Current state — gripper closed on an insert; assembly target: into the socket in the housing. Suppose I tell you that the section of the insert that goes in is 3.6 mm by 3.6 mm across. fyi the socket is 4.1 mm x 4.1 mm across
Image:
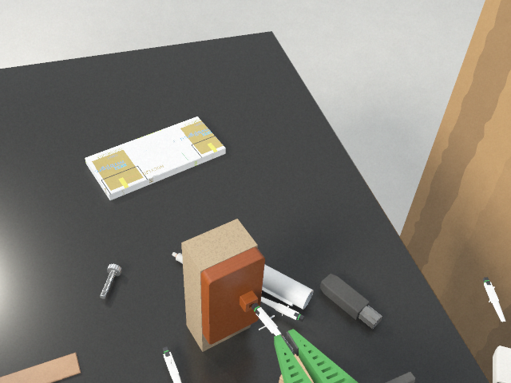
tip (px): (253, 304)
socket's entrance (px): (251, 305)
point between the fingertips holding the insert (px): (283, 336)
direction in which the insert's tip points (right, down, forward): [-0.61, -0.63, 0.48]
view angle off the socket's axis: 64°
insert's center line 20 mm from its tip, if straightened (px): (269, 327)
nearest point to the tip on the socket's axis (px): (252, 307)
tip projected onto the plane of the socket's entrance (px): (252, 303)
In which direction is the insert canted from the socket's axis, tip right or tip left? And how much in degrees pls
5° left
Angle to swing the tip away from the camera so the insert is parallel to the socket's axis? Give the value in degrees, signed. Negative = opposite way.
4
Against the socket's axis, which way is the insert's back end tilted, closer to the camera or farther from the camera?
farther
